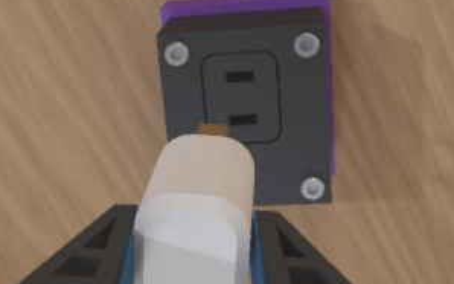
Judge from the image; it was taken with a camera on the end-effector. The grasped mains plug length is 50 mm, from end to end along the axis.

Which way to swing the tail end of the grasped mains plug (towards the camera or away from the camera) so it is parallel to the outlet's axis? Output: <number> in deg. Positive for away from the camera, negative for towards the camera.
-1.3
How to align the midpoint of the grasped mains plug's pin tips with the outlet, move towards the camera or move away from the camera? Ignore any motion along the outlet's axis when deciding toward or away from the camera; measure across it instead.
towards
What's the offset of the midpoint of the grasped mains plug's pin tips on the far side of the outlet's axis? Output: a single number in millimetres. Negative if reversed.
+1.0
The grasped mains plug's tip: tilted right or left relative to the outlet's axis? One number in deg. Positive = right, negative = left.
-0.5
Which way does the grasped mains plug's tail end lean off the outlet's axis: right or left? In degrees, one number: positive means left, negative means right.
-0.5
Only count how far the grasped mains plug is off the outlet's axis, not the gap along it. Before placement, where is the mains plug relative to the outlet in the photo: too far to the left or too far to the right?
It's too far to the left.
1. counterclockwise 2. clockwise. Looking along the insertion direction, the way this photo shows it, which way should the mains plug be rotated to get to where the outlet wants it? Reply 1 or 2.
1
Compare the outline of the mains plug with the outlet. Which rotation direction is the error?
Clockwise
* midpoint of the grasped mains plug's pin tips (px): [212, 152]
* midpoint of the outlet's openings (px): [241, 99]
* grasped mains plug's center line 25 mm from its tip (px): [203, 199]
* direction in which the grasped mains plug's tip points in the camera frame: [0.11, -0.35, 0.93]
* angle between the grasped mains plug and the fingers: 5.0°
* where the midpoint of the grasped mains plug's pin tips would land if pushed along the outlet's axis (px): [225, 99]
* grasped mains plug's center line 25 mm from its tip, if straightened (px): [202, 196]
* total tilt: 1.4°
